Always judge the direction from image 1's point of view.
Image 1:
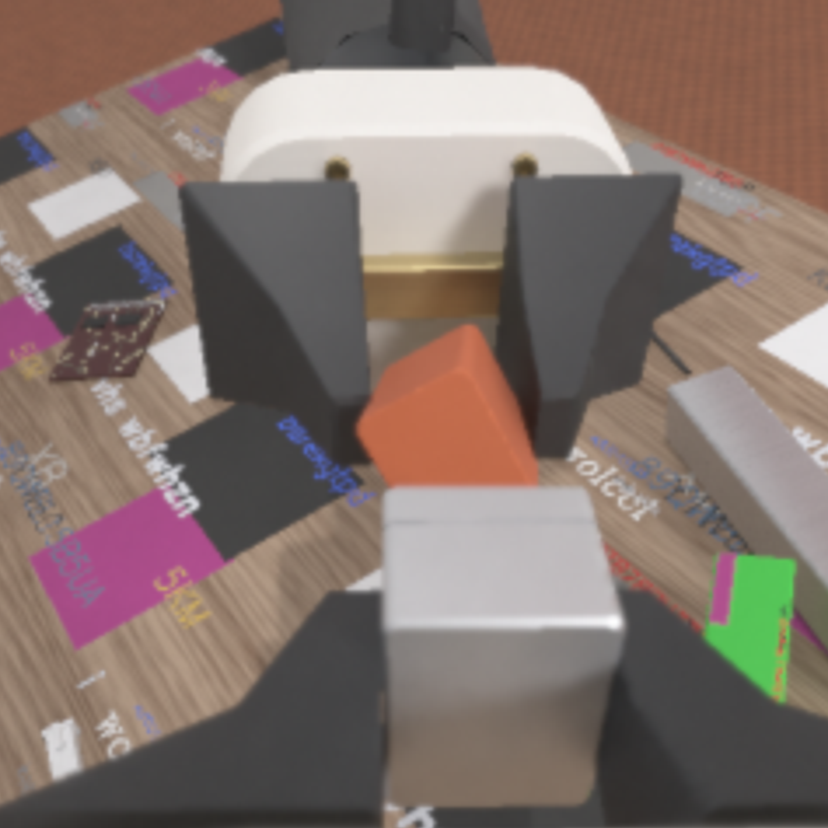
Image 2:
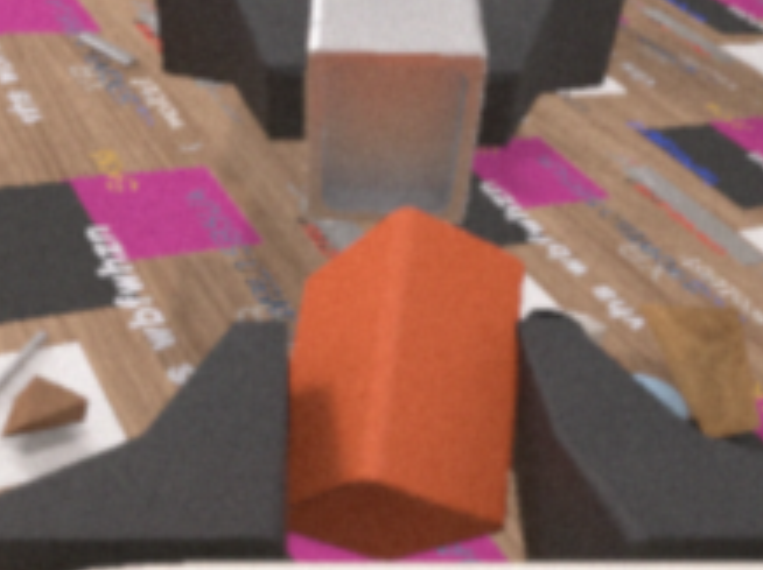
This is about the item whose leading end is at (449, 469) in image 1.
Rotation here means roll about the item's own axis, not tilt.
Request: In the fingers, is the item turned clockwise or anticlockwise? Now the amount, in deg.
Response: anticlockwise, 29 deg

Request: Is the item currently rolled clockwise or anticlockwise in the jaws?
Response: anticlockwise
